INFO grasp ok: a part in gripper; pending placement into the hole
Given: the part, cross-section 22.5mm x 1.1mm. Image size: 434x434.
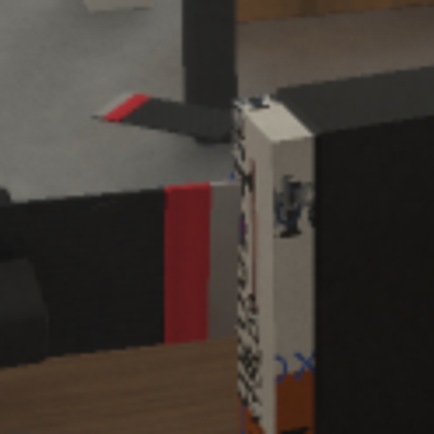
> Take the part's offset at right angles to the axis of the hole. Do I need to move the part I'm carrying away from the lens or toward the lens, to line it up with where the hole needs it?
I need to move it away from the lens.
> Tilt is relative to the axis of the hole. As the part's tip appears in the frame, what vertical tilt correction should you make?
Tip tilted up
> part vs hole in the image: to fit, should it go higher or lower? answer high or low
high
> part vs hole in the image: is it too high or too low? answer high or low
low
